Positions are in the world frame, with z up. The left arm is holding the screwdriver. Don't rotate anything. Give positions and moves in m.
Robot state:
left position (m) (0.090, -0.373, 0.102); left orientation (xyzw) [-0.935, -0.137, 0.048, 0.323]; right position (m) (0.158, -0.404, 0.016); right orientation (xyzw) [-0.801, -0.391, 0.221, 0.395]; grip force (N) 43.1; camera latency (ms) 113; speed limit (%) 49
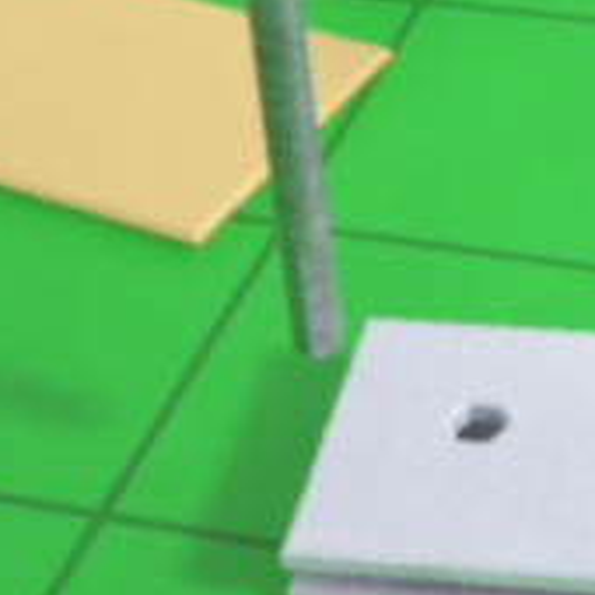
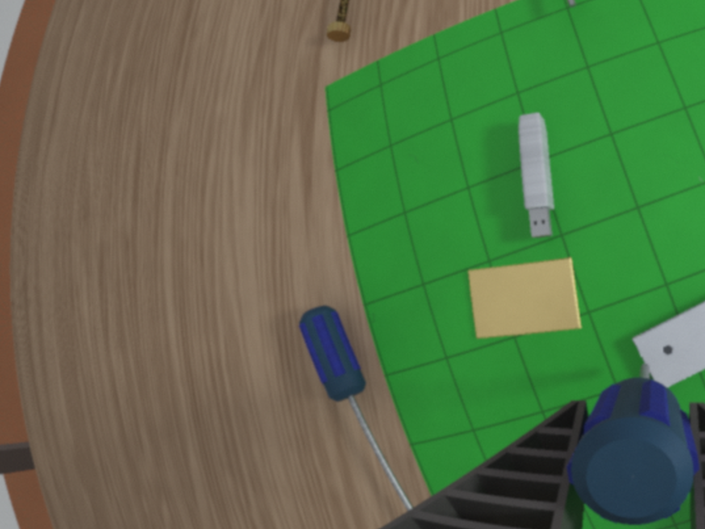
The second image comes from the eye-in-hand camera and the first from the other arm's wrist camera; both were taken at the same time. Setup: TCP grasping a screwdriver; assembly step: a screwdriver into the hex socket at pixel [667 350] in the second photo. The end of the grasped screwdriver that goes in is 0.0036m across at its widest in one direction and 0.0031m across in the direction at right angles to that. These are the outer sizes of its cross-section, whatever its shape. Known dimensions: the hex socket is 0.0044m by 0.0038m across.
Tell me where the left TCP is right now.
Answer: (0.090, -0.373, 0.102)
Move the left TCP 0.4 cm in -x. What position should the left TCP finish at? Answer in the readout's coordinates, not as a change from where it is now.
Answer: (0.086, -0.373, 0.102)
